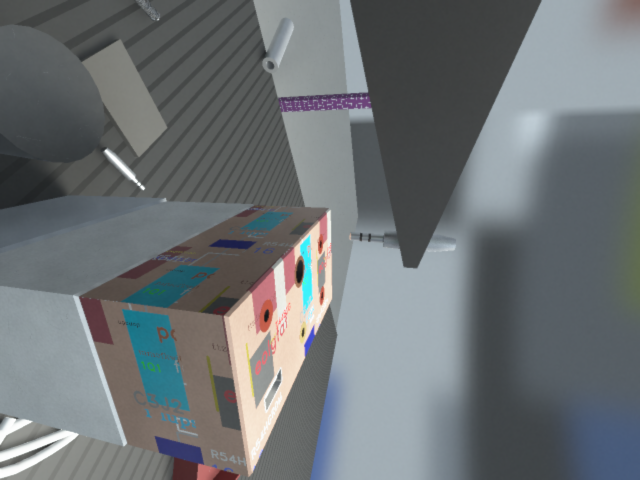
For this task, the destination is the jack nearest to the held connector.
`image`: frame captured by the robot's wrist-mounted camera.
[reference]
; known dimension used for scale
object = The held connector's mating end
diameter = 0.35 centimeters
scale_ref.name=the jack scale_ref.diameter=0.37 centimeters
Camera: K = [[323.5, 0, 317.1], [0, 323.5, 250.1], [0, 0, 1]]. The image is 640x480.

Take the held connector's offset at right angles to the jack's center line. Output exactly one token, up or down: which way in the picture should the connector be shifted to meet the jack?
down
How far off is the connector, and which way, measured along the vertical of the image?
4 mm toward the top
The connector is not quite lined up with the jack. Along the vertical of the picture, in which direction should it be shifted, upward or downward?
Downward
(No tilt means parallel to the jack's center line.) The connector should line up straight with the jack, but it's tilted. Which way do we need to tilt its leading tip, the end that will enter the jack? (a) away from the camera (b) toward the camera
a
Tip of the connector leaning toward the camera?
Yes
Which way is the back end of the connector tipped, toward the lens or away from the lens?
Away from the lens
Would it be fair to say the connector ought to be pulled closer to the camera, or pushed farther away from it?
pushed
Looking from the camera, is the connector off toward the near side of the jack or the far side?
Near side
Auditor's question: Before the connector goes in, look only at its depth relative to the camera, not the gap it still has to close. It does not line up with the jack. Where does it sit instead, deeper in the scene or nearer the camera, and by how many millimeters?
Nearer the camera, 7 mm
